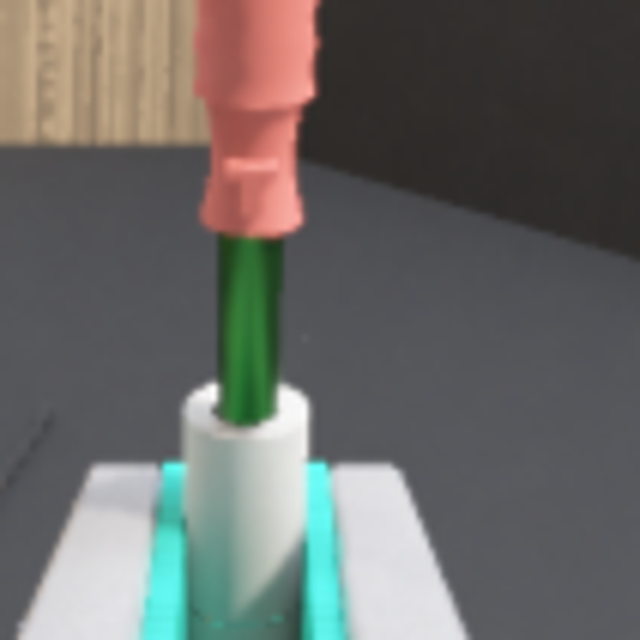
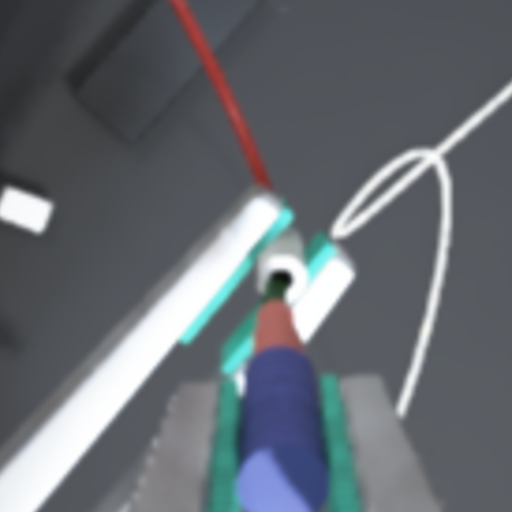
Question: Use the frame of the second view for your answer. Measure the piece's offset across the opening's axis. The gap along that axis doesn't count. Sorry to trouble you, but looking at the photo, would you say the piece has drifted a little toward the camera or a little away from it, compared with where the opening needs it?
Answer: away
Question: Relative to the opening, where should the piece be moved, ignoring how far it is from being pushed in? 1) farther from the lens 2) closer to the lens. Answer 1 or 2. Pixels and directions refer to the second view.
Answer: 2
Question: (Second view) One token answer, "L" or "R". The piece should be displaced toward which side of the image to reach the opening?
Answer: R
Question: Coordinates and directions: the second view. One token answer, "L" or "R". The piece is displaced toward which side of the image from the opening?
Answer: L
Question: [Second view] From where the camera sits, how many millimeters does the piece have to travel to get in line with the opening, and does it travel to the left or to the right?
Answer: 1.4 mm, to the right
